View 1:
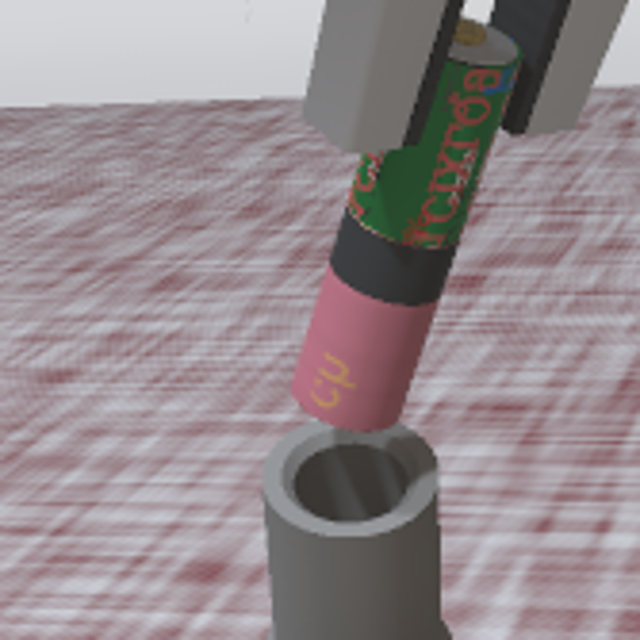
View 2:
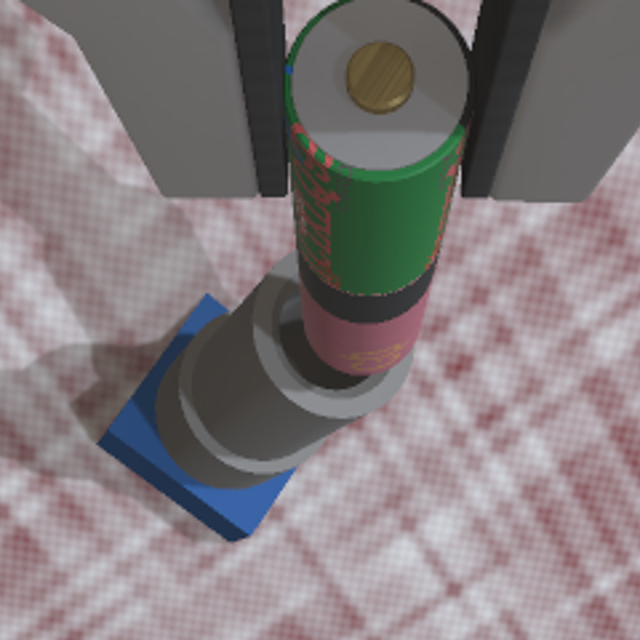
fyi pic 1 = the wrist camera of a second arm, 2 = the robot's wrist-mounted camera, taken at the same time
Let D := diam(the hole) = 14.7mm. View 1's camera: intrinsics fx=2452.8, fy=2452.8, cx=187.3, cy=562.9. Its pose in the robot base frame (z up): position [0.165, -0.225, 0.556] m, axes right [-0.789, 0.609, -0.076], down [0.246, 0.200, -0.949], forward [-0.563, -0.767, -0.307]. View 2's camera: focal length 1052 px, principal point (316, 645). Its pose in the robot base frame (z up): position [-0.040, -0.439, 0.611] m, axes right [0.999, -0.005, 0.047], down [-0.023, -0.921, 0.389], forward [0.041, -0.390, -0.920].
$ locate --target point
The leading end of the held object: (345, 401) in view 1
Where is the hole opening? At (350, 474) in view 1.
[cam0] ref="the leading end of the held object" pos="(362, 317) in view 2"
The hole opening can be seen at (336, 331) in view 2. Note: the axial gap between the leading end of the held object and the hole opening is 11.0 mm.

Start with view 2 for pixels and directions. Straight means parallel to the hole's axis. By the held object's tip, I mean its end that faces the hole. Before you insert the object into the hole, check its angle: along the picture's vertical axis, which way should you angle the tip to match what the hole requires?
Up
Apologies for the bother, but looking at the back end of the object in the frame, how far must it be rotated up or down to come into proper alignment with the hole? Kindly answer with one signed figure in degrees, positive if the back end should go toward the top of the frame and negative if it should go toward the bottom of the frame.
-2°
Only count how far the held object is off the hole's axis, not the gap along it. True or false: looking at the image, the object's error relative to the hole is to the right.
False
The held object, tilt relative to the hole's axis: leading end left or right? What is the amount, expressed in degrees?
right, 21°
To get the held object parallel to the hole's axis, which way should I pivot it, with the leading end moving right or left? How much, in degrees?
left, 21°
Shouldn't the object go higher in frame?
Yes
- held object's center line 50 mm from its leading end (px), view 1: (463, 37)
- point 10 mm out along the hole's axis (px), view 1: (347, 416)
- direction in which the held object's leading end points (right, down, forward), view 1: [-0.23, 0.79, 0.57]
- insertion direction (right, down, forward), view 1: [0.08, 0.69, 0.72]
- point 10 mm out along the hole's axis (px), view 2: (365, 308)
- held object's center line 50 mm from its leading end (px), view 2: (379, 83)
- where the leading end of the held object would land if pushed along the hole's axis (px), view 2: (330, 342)
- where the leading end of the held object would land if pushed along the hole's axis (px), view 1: (347, 465)
